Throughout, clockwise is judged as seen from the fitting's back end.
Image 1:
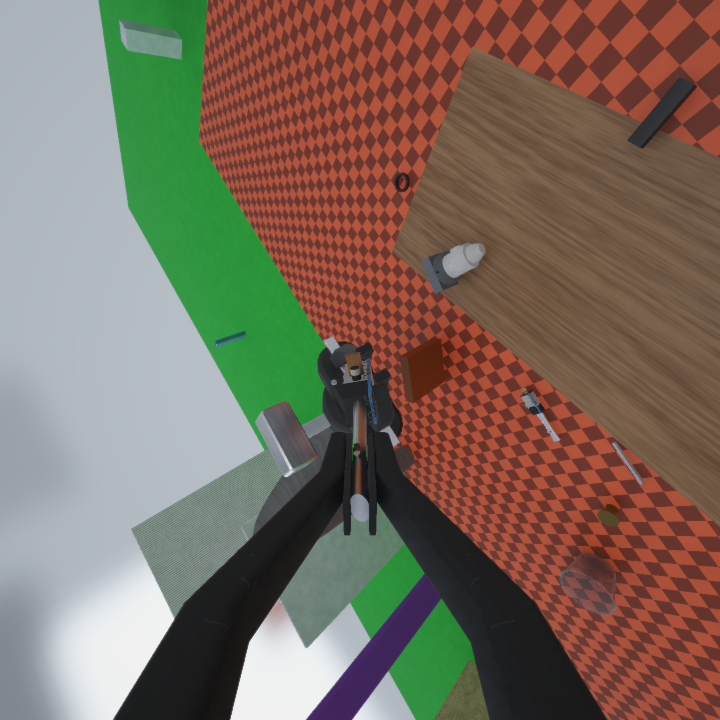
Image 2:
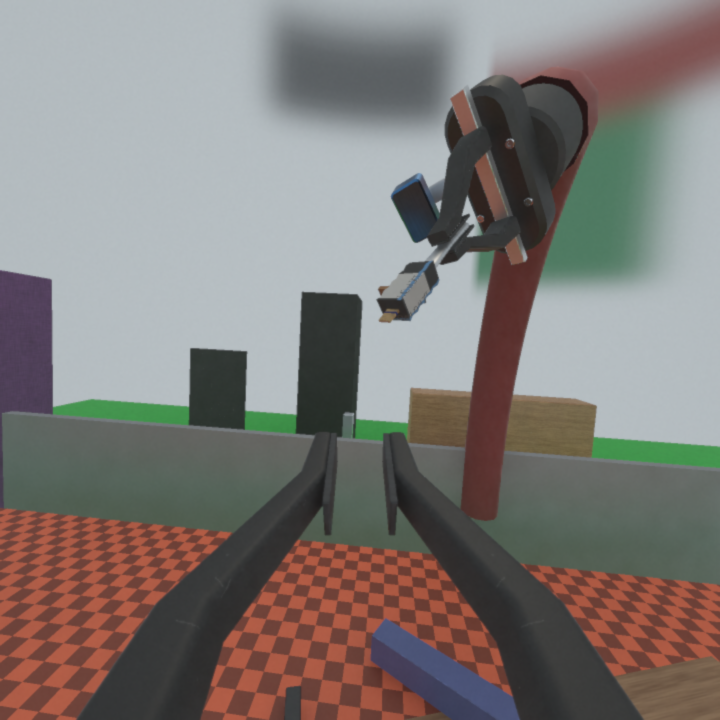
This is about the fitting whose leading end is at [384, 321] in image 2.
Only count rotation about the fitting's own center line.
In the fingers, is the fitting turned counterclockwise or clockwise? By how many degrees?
counterclockwise, 10.3°
